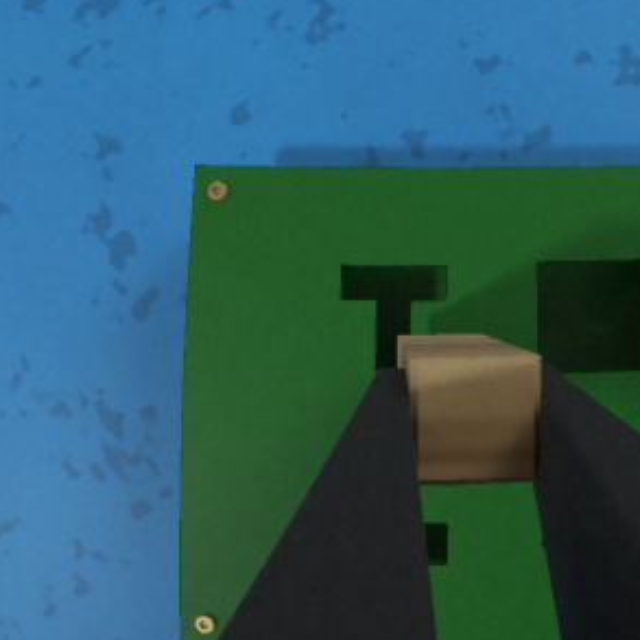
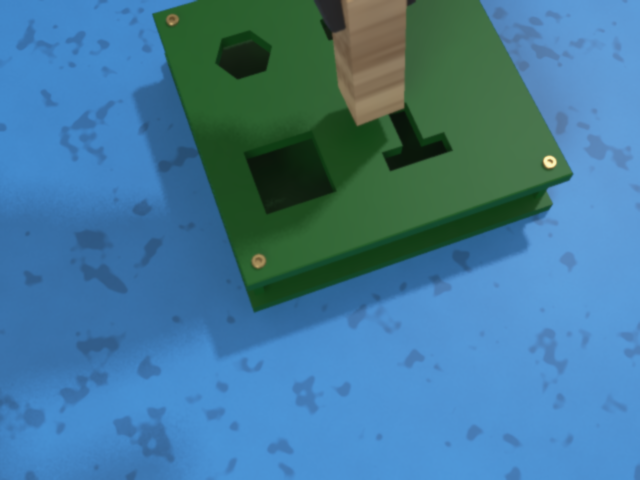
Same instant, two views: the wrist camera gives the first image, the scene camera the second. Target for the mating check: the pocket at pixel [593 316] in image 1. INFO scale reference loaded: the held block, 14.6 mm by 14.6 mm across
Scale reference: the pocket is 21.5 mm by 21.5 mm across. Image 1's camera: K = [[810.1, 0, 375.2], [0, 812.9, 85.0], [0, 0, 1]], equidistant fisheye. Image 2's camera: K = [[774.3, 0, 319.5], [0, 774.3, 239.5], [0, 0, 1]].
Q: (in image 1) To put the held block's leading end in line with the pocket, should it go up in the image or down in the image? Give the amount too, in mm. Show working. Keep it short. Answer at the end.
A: Leading end at [438, 375], pocket at [593, 316]
Gap along the axis ≈ 8.2 mm
Pushed straight in, it lands at [438, 373]
Its miss has a component of 51.0 px down in the image
Scale that way ≈ 5.3 px/mm
Offset = 51.0 / 5.3 = 9.6 mm
Final answer: Up, 9.6 mm
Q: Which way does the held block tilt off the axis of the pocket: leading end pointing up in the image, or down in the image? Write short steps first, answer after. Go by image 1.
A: Leading end at [438, 375]
50 mm back along its center line: [472, 417]
If it were straight, that would be at [440, 395]
The difference has a component of 22.9 px down in the image
At about 8.48 px/mm, that's 22.9 / 8.48 = 2.7 mm
Its tail end leans asin(2.7 / 50) = 3° that way, so its leading end points up in the image
Final answer: Up
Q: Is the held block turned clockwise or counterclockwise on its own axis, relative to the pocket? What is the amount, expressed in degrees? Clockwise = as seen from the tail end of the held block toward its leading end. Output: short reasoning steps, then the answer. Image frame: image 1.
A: Across its leading end, its midline runs from [402, 375] to [475, 374]
Matched to the pocket, that would run from [402, 375] to [475, 375]
So it's rolled about 1° counterclockwise
Final answer: Counterclockwise, 1 deg
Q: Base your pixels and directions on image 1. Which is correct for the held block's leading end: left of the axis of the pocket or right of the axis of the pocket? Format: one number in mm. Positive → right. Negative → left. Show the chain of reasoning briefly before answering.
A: Leading end at [438, 375], pocket at [593, 316]
Gap along the axis ≈ 8.2 mm
Pushed straight in, it lands at [438, 373]
Its miss has a component of 155.9 px left
Scale that way ≈ 5.32 px/mm
Offset = 155.9 / 5.32 = 29.3 mm
Final answer: -29.3
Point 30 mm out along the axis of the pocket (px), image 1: [629, 311]
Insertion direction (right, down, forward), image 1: [0.07, 0.30, 0.95]
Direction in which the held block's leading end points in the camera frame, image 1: [0.00, 0.25, 0.97]
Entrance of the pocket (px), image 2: [289, 171]
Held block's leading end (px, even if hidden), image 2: [370, 98]
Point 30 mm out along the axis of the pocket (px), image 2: [285, 118]
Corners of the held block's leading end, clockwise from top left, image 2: [342, 89], [382, 74], [399, 108], [358, 124]
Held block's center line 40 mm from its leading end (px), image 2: [366, 8]
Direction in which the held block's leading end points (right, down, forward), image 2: [0.09, 0.39, 0.92]
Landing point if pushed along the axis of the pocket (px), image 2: [369, 113]
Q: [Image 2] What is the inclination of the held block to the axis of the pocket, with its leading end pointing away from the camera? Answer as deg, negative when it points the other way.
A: -1
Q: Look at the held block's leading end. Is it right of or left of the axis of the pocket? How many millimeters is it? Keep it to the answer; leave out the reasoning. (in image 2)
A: Right, 23.2 mm
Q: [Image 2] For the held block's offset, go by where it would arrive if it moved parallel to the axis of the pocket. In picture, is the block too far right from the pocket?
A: Yes
